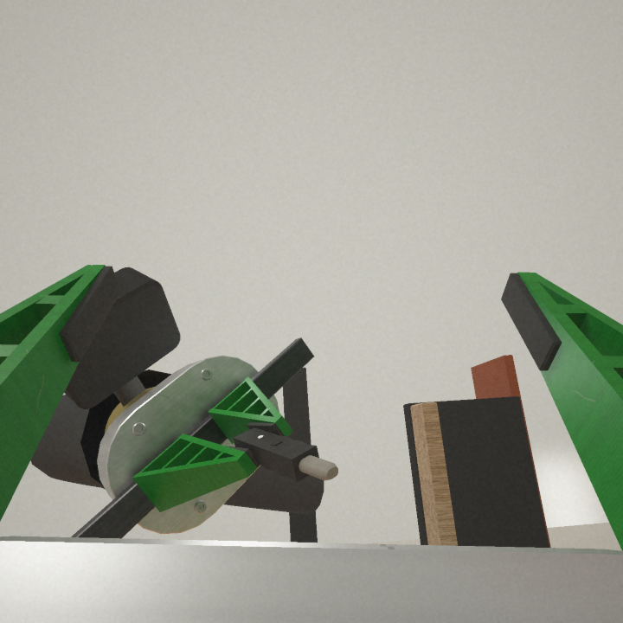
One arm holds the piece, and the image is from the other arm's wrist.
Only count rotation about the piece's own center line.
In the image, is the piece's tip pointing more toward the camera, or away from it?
toward

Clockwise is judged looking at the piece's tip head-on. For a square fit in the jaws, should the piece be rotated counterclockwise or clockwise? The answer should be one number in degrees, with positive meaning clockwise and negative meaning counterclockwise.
-20

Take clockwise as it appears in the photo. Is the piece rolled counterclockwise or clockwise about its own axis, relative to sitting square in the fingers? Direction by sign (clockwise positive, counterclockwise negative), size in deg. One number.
20

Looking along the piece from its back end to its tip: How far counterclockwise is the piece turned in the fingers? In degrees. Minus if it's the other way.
20

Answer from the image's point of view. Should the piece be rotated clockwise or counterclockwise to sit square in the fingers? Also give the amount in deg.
20° counterclockwise
